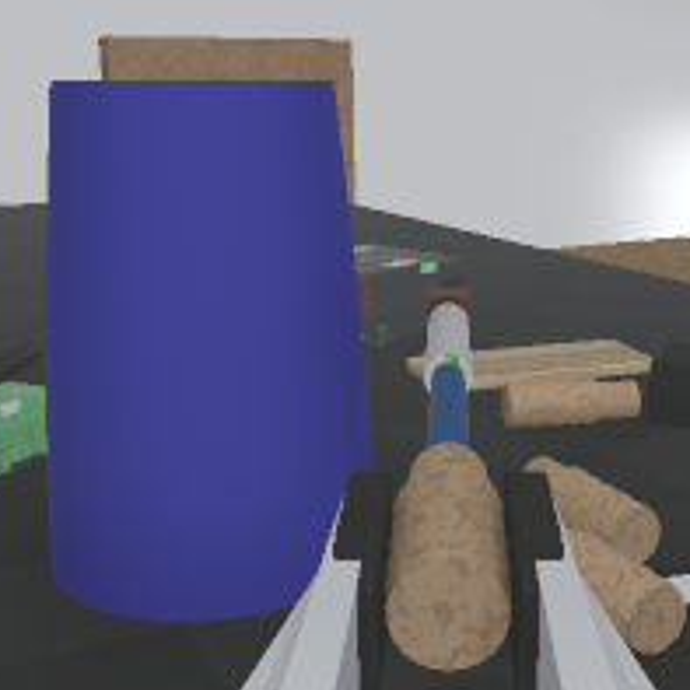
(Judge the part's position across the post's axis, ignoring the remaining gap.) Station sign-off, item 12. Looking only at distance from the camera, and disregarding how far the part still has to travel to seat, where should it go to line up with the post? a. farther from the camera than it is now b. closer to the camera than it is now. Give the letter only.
b
